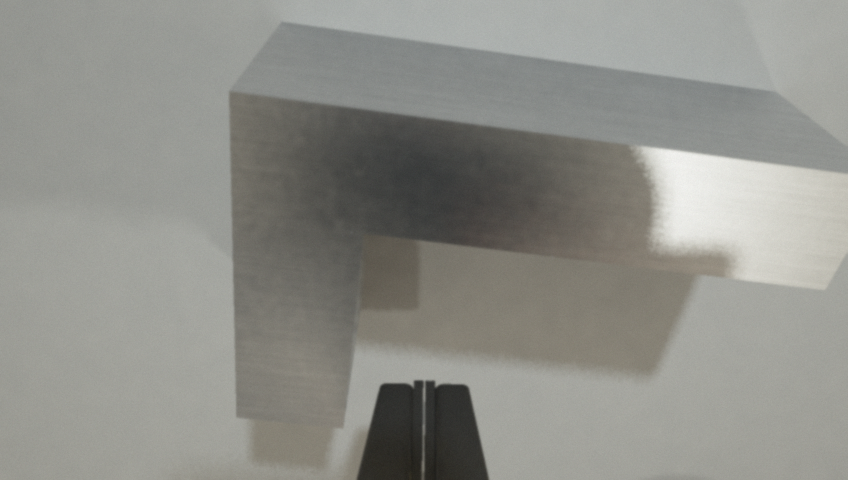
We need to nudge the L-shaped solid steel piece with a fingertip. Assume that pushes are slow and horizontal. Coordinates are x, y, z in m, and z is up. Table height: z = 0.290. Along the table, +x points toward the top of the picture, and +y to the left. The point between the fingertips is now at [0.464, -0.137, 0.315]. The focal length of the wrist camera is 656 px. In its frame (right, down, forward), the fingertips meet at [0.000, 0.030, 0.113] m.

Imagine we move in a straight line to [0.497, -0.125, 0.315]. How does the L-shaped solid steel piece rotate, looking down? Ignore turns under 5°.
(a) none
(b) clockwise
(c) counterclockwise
b

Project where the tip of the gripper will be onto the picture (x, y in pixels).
[337, 252]

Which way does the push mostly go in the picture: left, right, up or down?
up

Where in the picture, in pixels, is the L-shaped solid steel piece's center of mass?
[458, 190]
